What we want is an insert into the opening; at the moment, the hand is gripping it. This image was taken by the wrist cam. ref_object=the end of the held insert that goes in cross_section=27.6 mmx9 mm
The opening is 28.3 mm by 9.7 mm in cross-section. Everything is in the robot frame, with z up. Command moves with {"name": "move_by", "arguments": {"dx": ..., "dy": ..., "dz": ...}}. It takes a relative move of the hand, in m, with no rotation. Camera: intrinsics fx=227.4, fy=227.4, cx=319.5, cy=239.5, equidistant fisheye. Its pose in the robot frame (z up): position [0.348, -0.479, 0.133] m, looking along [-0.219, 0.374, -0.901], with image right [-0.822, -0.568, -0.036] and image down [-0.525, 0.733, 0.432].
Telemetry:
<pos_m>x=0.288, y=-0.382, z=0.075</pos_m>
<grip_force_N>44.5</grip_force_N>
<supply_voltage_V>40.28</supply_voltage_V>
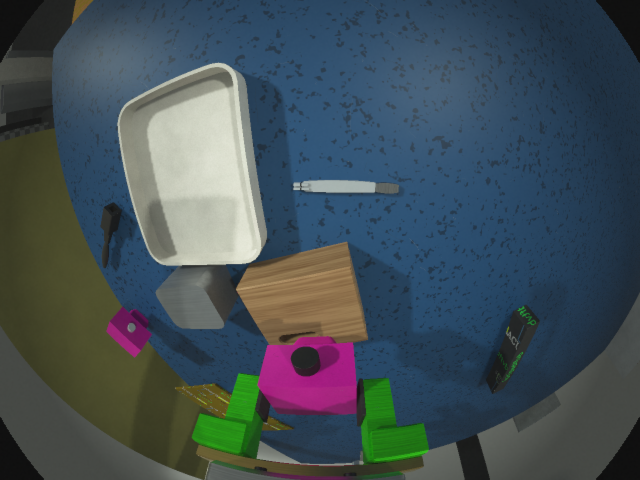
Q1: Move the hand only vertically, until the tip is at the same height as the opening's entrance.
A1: {"name": "move_by", "arguments": {"dx": 0.000, "dy": 0.000, "dz": -0.011}}
